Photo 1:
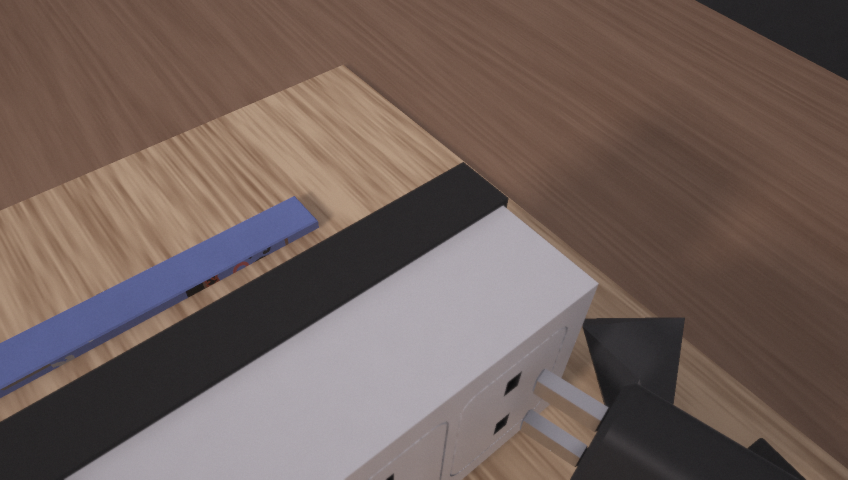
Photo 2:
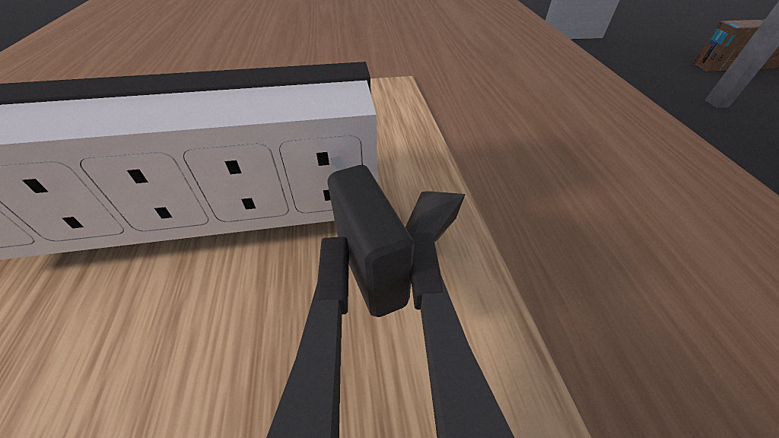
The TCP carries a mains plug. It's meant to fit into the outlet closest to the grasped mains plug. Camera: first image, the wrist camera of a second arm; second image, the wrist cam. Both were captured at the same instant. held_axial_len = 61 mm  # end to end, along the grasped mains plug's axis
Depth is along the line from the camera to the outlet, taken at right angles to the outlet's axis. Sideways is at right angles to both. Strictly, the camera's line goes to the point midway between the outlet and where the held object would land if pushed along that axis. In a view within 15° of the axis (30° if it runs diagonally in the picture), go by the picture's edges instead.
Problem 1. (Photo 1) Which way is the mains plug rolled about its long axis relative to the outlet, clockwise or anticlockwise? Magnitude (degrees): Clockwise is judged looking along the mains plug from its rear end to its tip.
Anticlockwise, 1°
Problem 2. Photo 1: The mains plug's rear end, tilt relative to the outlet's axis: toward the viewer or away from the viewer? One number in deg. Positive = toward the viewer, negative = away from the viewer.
-6
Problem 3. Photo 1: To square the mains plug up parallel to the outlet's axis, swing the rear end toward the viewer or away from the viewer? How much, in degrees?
Toward, 6°
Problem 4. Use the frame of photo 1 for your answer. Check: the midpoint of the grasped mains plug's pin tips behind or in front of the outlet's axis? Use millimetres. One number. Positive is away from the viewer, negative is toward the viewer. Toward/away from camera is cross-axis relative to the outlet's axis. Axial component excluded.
2.6
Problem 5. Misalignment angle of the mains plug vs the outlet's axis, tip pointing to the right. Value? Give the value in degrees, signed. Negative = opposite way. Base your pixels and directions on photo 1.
-13
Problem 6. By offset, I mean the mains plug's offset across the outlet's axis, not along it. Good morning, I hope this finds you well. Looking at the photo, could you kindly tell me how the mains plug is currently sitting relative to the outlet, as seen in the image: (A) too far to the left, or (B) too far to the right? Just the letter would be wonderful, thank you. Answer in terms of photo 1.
B
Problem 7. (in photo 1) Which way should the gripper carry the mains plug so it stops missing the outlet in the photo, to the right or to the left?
It should carry it to the left.
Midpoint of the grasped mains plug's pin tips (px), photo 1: (530, 400)
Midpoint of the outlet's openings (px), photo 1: (506, 405)
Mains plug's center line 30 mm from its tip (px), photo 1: (640, 471)
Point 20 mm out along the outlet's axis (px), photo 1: (566, 466)
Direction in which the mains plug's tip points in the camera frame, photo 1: [-0.81, -0.47, 0.36]
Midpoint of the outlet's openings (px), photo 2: (326, 178)
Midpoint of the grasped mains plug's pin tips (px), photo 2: (338, 180)
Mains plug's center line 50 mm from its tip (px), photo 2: (380, 262)
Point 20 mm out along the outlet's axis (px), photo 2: (328, 207)
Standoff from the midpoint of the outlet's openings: 2.8 mm
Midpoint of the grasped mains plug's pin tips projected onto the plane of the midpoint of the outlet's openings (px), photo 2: (338, 177)
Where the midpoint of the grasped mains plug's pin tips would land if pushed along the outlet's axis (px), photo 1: (522, 392)
